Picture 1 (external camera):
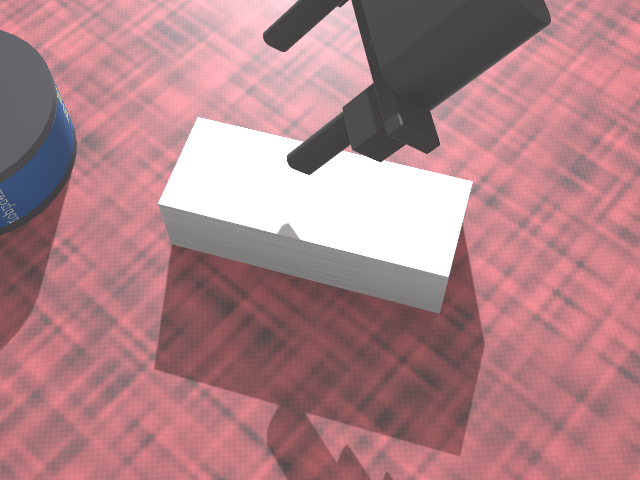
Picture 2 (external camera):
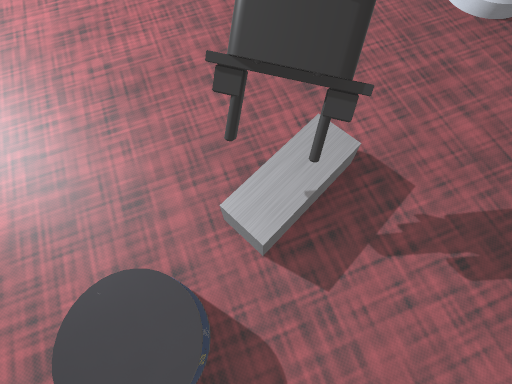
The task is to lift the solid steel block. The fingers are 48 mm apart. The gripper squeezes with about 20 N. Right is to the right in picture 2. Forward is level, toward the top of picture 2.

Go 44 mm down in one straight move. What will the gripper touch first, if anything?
The solid steel block
